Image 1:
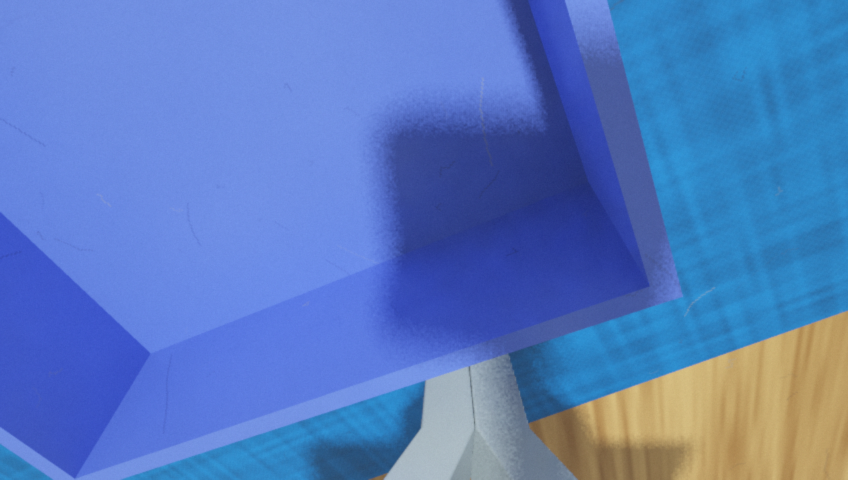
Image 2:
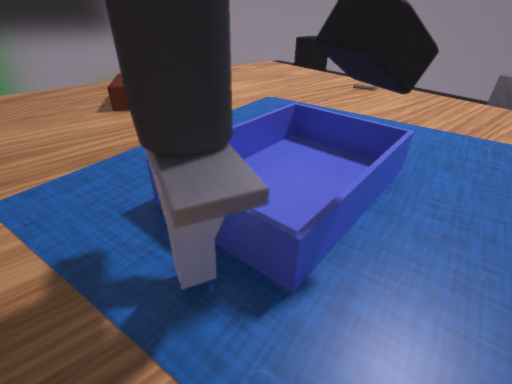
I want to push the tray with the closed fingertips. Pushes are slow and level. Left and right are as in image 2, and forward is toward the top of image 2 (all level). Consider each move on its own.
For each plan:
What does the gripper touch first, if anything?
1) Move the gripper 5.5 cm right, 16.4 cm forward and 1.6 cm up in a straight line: The tray
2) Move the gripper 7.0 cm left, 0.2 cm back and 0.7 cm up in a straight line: Nothing
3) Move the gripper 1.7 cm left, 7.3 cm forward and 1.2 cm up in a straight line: The tray
